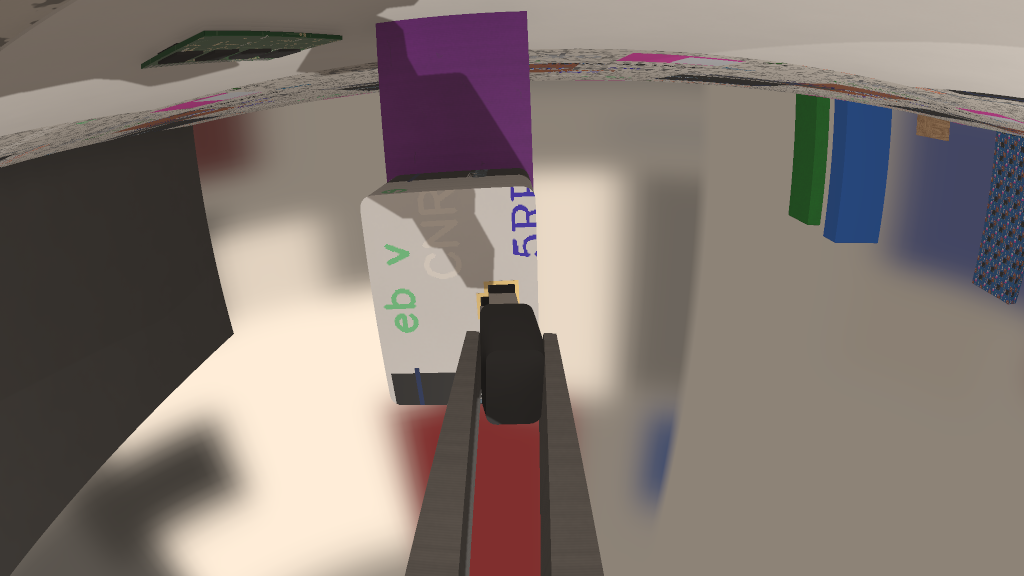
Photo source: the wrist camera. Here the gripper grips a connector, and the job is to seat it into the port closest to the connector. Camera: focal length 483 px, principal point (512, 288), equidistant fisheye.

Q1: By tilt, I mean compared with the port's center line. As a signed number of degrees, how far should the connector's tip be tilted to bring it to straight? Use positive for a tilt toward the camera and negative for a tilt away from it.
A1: +3°
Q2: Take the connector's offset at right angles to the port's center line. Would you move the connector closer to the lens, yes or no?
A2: No
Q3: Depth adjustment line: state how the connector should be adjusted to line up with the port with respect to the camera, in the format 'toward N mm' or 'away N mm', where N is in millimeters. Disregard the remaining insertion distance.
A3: away 1.9 mm
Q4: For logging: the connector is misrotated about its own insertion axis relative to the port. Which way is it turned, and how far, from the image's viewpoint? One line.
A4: clockwise 4 degrees
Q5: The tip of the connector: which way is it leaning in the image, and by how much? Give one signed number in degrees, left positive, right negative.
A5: 4°
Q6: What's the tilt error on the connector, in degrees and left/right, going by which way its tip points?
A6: 4° left
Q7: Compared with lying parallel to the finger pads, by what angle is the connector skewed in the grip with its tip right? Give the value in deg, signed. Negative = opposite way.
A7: -5
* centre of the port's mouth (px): (502, 305)
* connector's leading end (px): (501, 314)
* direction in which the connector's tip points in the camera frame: [-0.08, -0.32, 0.94]
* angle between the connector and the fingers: 24 deg
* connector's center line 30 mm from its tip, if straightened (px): (500, 379)
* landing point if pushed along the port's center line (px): (502, 299)
